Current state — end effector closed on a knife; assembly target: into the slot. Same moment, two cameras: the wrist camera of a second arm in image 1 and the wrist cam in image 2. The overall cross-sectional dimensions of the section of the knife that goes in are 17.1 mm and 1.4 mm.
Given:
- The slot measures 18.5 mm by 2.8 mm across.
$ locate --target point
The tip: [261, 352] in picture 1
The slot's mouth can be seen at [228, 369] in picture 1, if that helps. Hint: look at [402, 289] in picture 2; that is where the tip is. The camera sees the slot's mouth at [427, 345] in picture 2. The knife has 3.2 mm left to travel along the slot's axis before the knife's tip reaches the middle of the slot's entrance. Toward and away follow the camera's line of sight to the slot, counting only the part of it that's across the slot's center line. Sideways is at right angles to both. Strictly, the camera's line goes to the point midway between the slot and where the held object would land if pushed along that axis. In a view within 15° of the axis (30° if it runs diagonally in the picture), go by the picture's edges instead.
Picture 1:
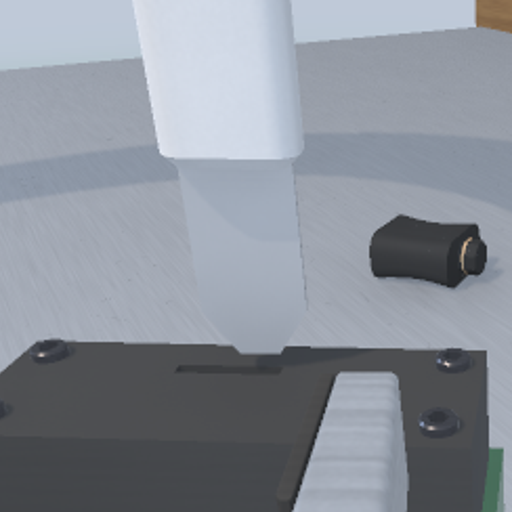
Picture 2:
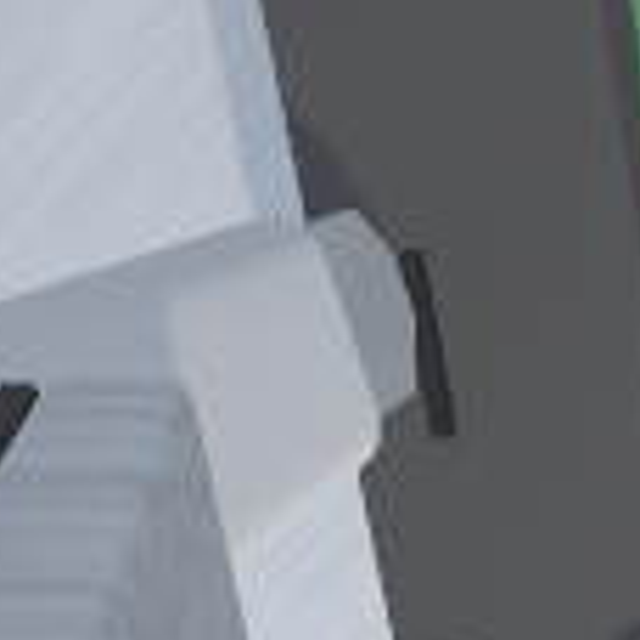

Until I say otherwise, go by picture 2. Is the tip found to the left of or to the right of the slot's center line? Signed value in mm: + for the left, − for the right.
1.3
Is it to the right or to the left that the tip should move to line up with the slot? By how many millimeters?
1.3 mm right
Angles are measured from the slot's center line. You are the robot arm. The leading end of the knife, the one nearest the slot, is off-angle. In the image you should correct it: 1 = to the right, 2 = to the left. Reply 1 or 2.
2
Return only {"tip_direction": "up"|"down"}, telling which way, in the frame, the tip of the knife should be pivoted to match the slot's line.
{"tip_direction": "up"}
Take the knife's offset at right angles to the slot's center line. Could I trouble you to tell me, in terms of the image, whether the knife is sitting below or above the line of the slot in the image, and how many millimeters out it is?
Above, 5.9 mm
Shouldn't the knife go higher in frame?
No
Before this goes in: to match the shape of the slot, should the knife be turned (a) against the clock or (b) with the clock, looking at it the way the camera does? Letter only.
b
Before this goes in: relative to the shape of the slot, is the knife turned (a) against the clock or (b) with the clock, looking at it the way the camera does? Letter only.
a
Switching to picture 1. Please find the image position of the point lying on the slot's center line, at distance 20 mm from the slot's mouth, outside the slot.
[206, 261]
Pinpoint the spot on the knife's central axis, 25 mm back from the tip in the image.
[242, 209]
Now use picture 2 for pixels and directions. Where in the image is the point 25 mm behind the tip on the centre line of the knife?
[318, 334]
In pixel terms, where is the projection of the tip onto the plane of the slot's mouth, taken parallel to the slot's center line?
[409, 283]
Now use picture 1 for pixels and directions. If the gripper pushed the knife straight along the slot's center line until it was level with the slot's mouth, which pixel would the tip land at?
[264, 369]
